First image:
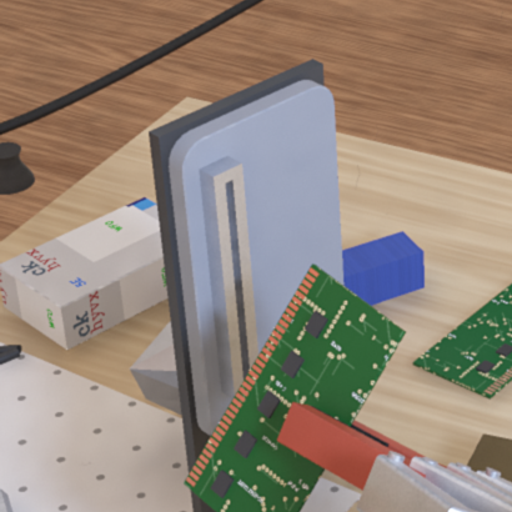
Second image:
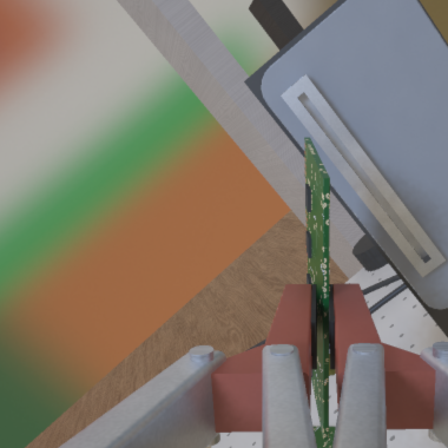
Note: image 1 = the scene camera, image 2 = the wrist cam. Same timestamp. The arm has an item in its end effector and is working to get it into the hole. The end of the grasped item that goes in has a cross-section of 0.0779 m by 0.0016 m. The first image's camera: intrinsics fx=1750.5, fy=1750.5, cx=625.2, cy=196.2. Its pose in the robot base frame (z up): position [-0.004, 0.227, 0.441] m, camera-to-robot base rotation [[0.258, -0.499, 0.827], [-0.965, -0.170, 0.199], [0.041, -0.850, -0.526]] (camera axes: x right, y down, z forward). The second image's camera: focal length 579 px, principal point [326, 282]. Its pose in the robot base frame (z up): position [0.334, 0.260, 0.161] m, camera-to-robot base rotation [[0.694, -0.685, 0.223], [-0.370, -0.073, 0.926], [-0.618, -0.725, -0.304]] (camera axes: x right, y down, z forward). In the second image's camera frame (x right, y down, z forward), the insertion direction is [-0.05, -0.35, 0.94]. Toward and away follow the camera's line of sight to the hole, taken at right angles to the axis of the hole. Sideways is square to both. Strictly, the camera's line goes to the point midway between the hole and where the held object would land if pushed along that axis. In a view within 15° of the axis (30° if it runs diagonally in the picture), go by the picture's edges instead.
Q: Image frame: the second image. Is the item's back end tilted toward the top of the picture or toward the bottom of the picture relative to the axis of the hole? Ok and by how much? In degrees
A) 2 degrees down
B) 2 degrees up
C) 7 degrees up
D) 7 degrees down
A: D
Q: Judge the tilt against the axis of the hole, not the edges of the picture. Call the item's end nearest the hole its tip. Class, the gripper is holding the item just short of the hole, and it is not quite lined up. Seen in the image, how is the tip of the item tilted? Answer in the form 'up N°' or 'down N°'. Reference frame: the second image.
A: up 7°
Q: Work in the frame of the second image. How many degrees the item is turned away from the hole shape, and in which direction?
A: 38° clockwise
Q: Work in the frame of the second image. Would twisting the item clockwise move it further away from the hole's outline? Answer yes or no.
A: Yes
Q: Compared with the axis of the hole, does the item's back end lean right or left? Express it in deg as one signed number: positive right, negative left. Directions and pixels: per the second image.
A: +5
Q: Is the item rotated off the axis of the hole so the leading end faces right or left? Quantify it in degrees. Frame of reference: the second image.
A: Left, 5 degrees
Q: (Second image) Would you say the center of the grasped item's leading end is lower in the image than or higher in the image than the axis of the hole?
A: Lower
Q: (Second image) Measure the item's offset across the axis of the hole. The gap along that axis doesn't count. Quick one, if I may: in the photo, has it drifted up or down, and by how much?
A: Down, 17.3 mm
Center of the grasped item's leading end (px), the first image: [248, 373]
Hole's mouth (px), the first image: [238, 286]
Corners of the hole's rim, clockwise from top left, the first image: [225, 184], [232, 180], [250, 380], [243, 384]
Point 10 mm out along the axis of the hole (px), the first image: [259, 298]
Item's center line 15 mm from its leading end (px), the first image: [282, 400]
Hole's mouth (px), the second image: [368, 182]
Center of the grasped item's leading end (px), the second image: [308, 260]
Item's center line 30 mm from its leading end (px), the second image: [321, 306]
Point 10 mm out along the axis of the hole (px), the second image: [371, 187]
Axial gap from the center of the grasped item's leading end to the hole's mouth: 38.9 mm
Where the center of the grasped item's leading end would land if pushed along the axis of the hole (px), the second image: [306, 228]
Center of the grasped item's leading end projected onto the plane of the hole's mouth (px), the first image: [166, 322]
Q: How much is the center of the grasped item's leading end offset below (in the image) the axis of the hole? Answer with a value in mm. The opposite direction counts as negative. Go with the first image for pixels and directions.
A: +21.6
